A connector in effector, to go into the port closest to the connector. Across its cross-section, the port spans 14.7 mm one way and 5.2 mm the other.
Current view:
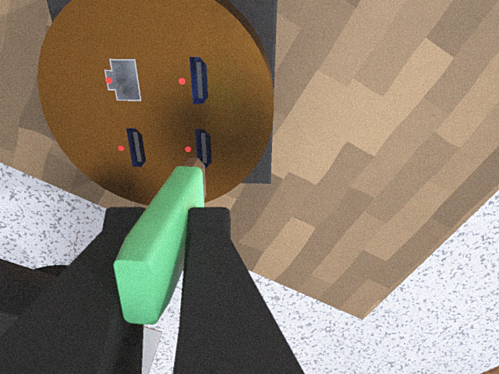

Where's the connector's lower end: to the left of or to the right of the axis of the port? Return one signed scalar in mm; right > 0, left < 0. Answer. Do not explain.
1.3
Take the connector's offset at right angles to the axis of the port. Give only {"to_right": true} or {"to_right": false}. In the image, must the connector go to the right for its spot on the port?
{"to_right": false}
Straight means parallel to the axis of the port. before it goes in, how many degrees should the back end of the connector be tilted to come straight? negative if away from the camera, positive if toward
-2°
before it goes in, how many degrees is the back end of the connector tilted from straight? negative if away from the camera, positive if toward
+2°
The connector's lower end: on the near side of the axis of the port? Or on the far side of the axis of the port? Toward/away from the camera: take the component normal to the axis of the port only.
near side
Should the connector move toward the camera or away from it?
away
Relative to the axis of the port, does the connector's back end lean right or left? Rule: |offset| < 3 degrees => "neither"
left
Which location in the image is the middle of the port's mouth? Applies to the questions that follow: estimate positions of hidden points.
[203, 149]
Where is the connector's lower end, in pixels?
[198, 179]
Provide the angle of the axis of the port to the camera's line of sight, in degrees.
26
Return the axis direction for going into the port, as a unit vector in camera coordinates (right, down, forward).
[0.04, -0.50, 0.86]
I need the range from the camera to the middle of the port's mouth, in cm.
13.1 cm
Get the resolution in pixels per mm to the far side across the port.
2.6
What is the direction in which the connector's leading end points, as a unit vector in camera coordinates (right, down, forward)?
[0.11, -0.45, 0.89]
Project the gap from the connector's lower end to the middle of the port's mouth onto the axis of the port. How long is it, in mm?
22.2 mm
